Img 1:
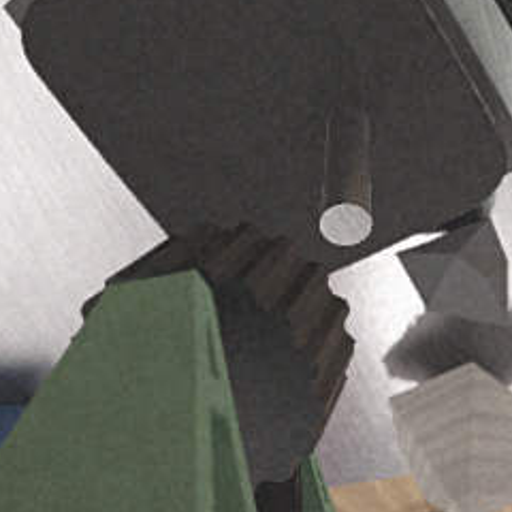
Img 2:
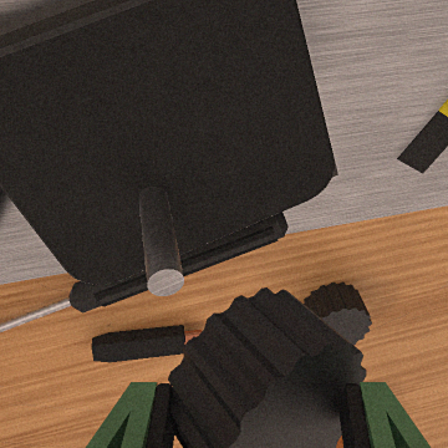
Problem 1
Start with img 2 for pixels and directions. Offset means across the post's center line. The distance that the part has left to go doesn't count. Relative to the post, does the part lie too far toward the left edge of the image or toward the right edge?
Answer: It lies too far toward the right edge.

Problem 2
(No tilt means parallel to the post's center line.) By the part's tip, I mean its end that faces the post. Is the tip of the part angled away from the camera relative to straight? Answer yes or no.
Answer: yes

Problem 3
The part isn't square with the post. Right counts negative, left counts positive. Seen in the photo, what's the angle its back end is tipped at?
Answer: -22°

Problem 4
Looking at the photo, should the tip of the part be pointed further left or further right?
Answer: It should be pointed further right.

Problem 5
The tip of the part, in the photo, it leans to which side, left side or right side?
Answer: left

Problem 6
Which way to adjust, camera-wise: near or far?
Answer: Far.

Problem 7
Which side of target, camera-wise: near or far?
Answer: Near.

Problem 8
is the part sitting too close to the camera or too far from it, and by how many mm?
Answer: too close to the camera, 9 mm
